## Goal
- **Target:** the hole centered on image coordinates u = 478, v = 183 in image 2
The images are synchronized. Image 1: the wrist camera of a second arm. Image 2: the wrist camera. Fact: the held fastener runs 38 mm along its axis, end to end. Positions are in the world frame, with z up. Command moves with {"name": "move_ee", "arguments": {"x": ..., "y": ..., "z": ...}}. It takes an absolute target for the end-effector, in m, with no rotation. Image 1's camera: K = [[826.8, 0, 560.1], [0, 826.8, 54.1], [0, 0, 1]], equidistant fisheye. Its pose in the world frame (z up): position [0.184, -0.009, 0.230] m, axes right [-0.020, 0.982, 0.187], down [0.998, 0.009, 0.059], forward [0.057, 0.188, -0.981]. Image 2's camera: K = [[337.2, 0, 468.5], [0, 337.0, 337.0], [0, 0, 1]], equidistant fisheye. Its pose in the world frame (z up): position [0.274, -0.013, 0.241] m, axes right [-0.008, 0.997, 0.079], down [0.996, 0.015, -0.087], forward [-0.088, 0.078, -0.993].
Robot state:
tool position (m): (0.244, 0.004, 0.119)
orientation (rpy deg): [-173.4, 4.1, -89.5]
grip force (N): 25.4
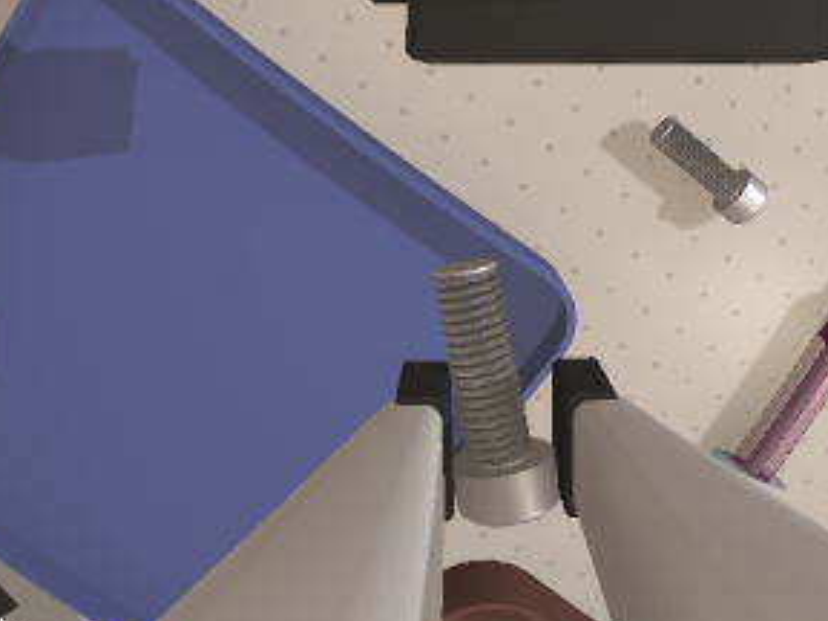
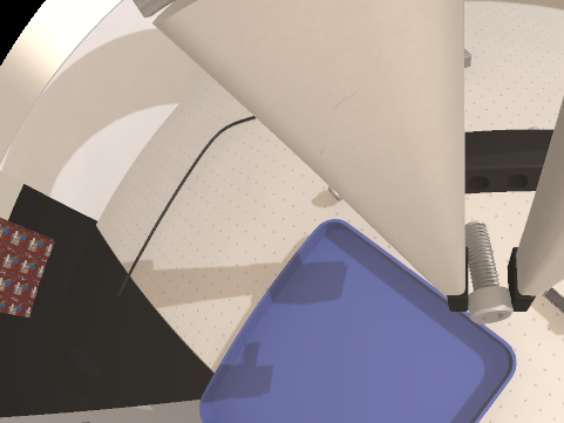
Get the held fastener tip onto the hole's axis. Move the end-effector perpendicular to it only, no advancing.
{"name": "move_ee", "arguments": {"x": 0.245, "y": 0.007, "z": 0.111}}
